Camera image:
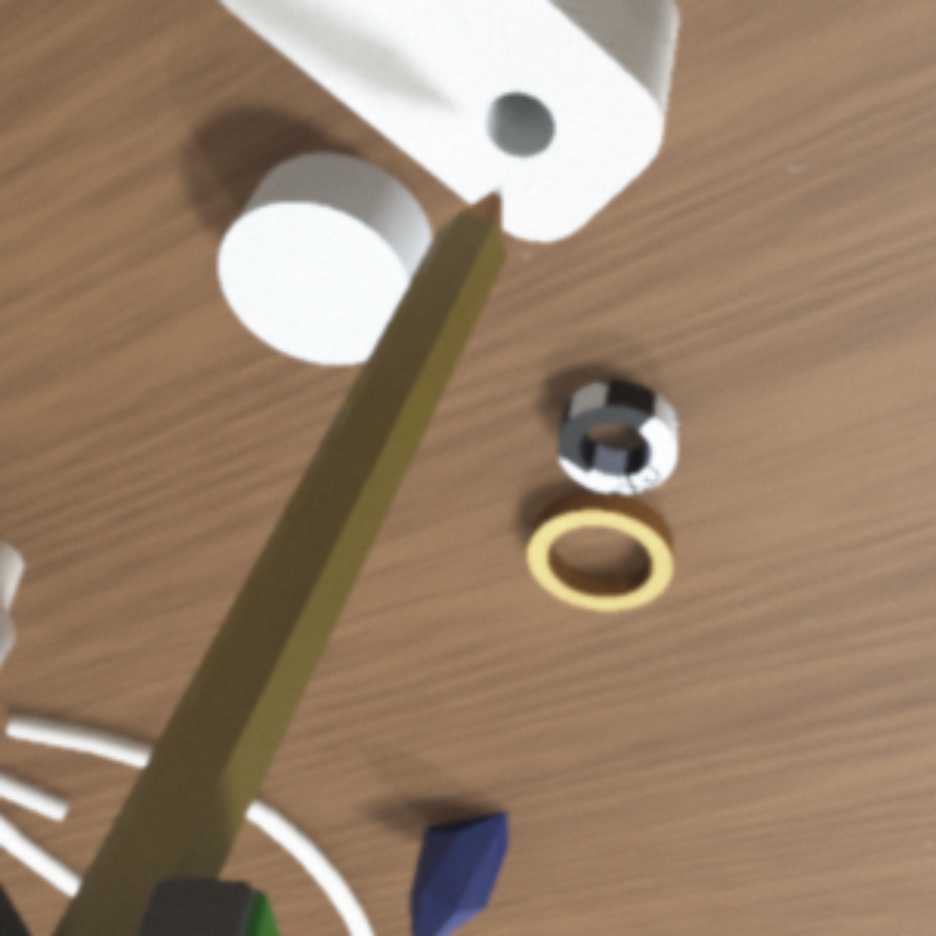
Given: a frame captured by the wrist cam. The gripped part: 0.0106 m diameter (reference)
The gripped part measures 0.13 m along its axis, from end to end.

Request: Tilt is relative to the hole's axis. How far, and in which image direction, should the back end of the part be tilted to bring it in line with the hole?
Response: 4.9° to the right

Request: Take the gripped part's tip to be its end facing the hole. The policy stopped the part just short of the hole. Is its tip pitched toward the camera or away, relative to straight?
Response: Its tip is pitched toward the camera.

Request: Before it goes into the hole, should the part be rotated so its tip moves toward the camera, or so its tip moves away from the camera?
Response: It should be rotated so its tip moves away from the camera.

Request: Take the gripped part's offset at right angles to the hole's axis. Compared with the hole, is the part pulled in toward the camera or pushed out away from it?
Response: Pushed out

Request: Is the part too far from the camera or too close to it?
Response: Too far from the camera, by 4.4 mm.

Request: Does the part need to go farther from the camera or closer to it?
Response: Closer to the camera, by 4.4 mm.
